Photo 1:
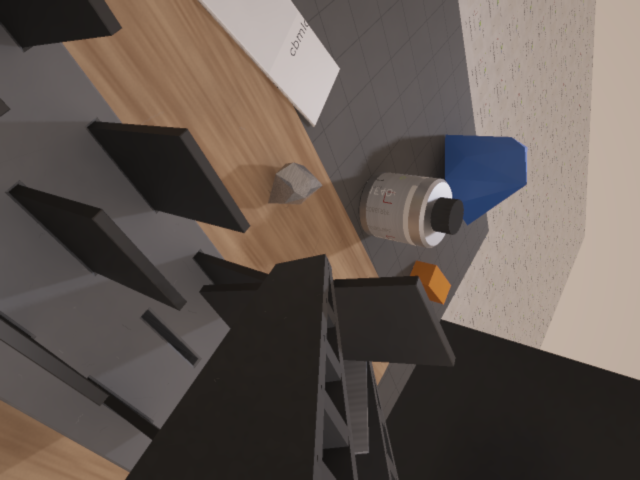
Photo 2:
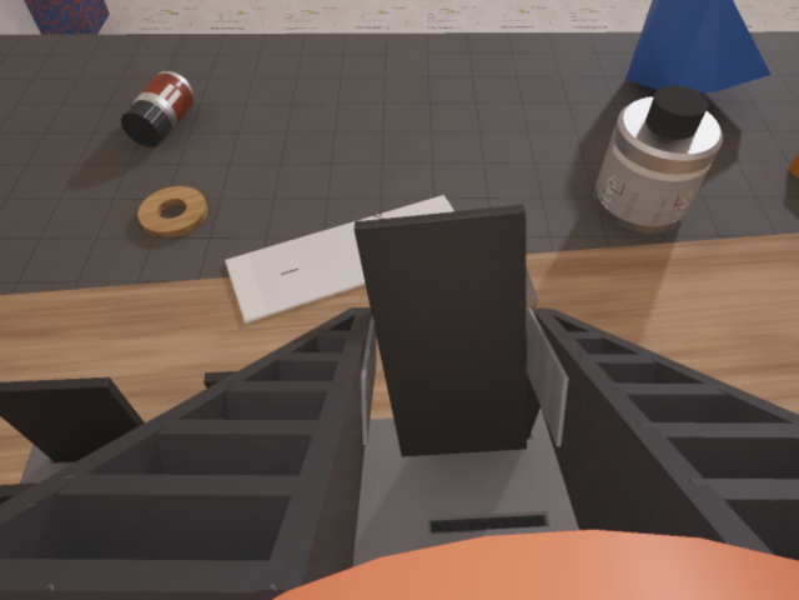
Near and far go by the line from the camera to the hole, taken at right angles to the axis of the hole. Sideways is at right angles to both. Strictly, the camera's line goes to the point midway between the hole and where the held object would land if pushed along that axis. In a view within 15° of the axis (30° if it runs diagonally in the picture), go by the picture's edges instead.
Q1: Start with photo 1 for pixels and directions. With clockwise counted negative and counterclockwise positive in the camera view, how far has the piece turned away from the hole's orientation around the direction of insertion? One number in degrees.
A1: -3°

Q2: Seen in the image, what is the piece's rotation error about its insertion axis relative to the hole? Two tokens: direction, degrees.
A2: clockwise 3

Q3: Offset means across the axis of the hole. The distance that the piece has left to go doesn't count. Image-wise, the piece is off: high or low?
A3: High

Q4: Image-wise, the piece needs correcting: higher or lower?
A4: Lower

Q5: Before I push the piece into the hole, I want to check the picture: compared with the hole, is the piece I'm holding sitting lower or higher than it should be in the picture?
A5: higher

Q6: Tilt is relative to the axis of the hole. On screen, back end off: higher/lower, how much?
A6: Higher, 16°
